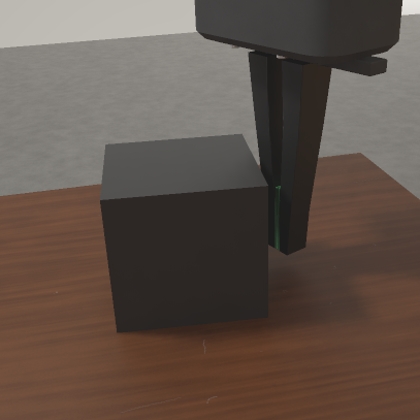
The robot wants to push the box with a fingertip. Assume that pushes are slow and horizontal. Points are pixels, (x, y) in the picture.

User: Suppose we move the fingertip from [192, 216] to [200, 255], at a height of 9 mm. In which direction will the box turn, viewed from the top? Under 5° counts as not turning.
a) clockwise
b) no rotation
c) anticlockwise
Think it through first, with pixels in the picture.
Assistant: In the picture, it goes mostly down.
The center of mass is at [183, 227]. Projected to the push's height, it's at [186, 271].
The push's line passes right of the center of mass.
Pushing down, right of the center of mass, turns it clockwise.
Answer: a
